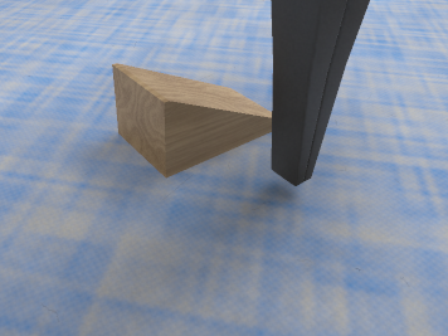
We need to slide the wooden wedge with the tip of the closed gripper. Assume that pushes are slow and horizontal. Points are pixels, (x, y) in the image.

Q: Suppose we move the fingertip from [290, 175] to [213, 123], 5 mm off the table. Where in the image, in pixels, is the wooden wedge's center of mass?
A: [186, 113]

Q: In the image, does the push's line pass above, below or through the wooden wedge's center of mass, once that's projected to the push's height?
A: Above it

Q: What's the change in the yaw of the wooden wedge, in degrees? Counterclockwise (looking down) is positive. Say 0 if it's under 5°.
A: 17
